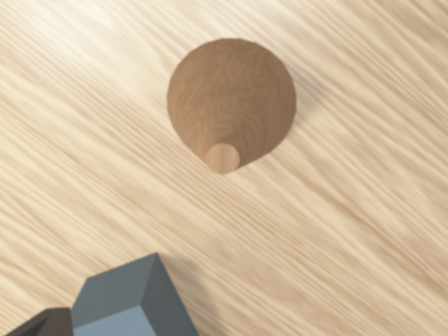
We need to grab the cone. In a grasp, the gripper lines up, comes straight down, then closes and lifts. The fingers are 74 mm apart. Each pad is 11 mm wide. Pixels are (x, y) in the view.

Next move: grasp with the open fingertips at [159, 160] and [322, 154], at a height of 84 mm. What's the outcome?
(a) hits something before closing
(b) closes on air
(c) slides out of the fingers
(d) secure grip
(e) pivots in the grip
d
